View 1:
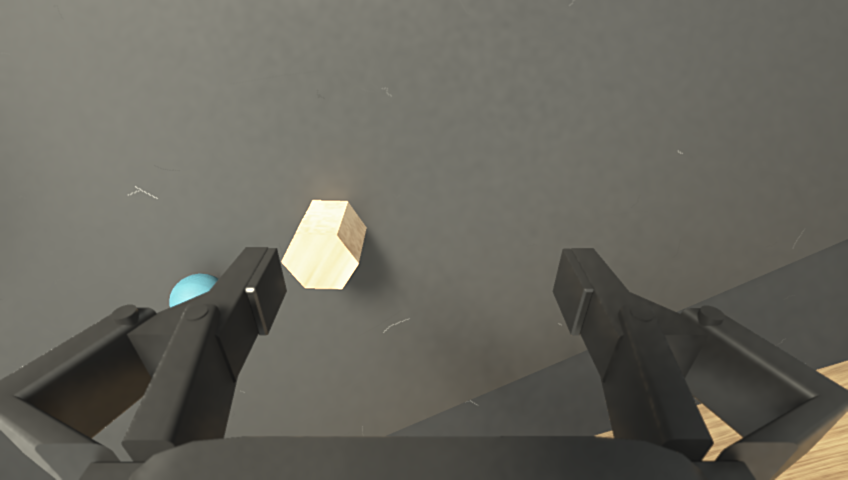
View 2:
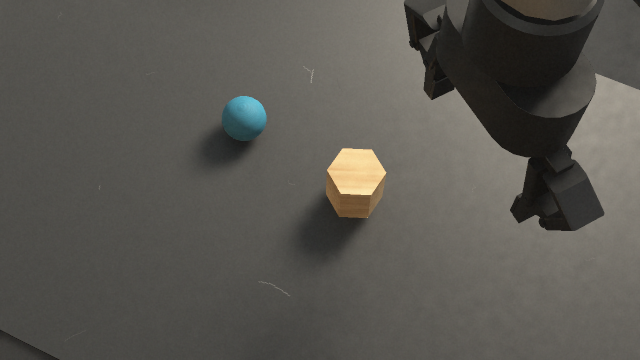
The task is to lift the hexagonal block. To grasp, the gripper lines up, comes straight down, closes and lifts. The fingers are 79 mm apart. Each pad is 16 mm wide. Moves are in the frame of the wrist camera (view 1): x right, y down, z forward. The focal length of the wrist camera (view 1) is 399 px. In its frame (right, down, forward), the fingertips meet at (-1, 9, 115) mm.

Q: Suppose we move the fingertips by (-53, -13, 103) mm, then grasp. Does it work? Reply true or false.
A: true
